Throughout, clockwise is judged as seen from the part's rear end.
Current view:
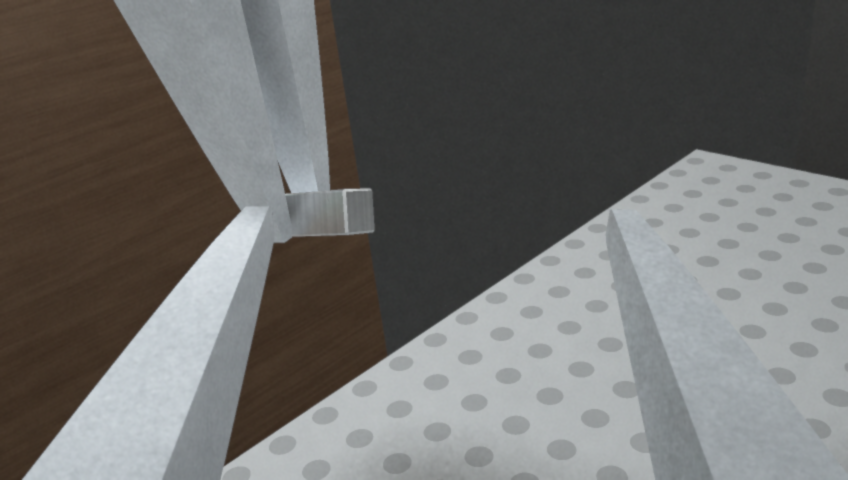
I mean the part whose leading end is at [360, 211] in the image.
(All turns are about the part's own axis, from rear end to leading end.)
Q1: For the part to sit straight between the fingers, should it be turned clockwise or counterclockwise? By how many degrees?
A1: Clockwise, 21°
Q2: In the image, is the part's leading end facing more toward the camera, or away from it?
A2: Toward
